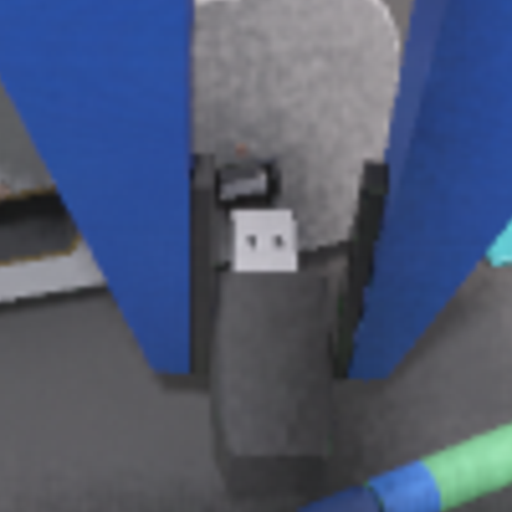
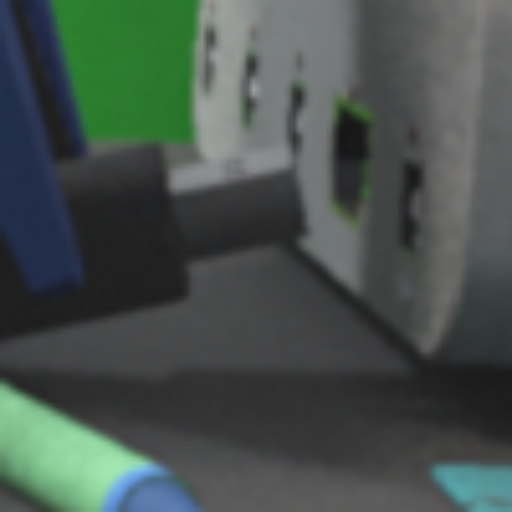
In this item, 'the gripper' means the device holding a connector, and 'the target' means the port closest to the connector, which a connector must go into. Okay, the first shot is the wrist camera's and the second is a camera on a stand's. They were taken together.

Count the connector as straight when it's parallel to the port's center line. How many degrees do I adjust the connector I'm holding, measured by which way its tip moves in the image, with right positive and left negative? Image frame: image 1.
-11°

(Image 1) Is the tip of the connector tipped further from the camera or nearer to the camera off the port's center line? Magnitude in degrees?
16 deg nearer

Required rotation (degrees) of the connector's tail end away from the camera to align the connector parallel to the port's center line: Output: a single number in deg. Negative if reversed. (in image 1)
-16
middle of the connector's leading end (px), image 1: [260, 225]
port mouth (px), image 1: [246, 190]
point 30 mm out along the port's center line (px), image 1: [284, 313]
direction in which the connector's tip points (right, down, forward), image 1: [-0.05, -0.83, 0.55]
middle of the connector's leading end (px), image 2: [301, 191]
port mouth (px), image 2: [410, 206]
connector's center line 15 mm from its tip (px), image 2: [144, 226]
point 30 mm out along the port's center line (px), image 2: [93, 186]
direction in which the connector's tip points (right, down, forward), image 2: [0.98, -0.22, 0.00]
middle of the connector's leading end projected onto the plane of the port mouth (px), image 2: [412, 198]
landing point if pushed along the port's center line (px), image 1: [248, 185]

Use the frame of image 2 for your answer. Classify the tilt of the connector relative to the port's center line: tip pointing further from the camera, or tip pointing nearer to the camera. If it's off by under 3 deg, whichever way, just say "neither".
nearer

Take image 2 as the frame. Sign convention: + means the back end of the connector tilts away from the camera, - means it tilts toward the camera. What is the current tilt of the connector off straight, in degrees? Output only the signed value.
+11
